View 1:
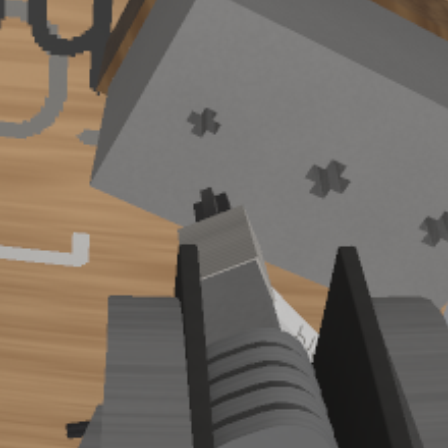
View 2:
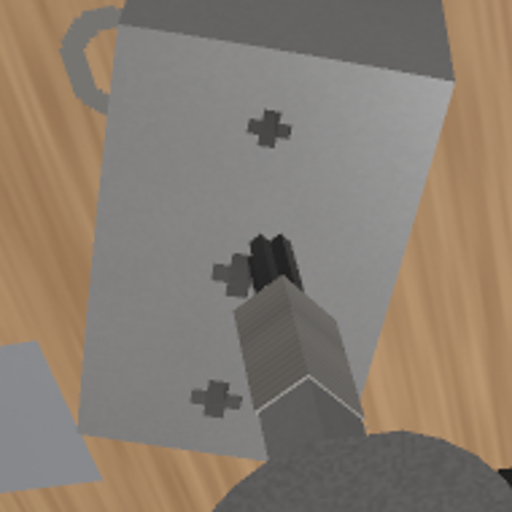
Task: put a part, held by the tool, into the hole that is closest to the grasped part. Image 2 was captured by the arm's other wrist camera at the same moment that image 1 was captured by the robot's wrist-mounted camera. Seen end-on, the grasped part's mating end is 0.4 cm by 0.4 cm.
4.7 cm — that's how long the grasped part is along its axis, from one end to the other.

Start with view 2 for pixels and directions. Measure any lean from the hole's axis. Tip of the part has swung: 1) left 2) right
1
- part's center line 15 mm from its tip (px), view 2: x=298, y=366
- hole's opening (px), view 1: x=203, y=122
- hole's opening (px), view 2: x=269, y=129
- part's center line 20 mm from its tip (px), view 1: x=230, y=290
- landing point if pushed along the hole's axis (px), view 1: x=210, y=119
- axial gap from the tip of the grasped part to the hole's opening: 18.8 mm
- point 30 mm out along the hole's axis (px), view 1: x=202, y=267
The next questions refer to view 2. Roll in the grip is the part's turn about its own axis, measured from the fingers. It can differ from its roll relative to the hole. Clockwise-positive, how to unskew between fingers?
+25°
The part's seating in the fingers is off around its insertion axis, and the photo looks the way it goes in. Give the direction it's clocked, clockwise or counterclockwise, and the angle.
counterclockwise, 25°
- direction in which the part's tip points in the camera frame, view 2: [-0.21, -0.66, 0.72]
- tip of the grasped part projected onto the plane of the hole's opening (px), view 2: x=276, y=135
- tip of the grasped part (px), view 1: x=211, y=202
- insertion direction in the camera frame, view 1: [0.07, -0.41, 0.91]
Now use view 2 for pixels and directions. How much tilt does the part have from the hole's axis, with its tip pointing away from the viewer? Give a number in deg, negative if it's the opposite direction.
-1
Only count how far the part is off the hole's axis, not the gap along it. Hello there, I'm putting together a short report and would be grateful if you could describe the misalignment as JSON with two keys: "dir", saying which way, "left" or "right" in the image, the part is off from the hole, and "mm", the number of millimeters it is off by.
{"dir": "right", "mm": 0.8}
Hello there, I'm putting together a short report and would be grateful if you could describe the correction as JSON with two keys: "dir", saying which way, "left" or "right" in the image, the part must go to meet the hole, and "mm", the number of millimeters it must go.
{"dir": "left", "mm": 0.8}
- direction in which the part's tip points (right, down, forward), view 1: [-0.01, -0.24, 0.97]
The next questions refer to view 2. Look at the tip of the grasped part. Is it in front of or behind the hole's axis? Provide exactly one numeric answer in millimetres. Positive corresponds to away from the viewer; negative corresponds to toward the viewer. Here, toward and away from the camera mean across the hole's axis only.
0.7
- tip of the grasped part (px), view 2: x=268, y=249
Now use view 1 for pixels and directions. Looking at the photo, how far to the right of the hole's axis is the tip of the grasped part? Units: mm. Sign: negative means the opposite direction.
0.9
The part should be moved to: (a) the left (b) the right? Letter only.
a
